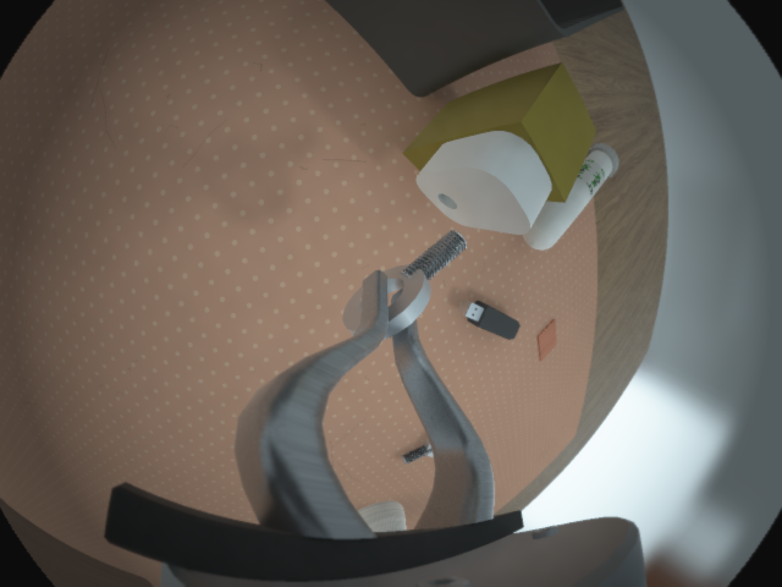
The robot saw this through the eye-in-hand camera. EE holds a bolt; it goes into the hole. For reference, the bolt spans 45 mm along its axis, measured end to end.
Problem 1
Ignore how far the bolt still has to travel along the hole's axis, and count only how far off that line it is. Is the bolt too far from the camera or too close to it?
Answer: Too close to the camera, by 5.5 mm.

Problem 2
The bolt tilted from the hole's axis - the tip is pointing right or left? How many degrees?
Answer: Right, 14°

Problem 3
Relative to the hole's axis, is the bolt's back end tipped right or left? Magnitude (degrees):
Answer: Left, 14°

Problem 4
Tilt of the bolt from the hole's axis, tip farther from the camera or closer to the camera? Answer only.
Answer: Farther

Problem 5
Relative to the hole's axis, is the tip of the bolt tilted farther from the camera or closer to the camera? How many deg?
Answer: Farther, 9°

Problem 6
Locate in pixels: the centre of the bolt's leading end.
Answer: (458, 239)

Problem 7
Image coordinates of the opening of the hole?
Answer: (447, 201)

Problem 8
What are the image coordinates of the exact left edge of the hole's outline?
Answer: (437, 194)

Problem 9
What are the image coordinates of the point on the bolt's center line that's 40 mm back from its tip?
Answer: (362, 320)

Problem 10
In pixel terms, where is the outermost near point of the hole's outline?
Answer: (449, 197)

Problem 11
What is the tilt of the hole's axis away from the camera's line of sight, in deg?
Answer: 67°

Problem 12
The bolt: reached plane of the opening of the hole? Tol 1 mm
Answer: No

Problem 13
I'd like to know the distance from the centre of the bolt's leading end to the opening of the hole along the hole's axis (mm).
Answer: 11.0 mm

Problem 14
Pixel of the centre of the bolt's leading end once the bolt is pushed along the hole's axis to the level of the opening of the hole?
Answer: (475, 213)
